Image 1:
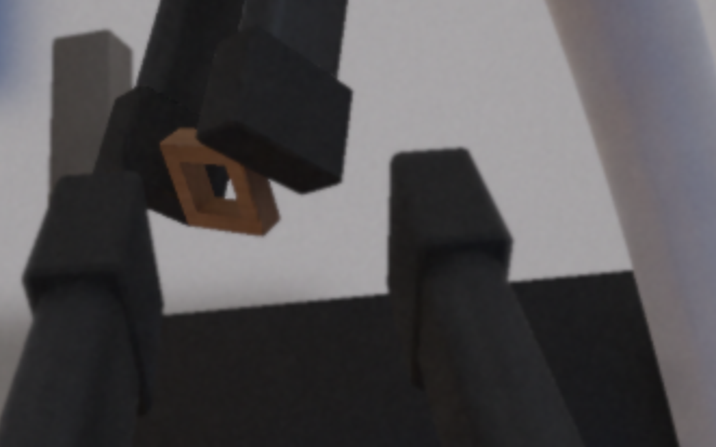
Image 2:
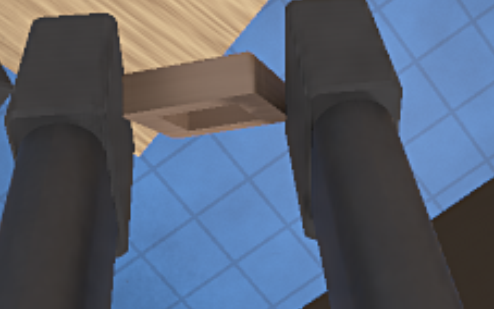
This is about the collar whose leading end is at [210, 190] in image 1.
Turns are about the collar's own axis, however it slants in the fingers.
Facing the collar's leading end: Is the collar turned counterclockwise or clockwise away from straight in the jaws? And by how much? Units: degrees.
Clockwise, 19°
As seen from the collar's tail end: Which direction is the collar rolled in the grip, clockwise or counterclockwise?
Counterclockwise
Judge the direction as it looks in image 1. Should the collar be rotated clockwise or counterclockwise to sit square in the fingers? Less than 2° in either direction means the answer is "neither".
Counterclockwise
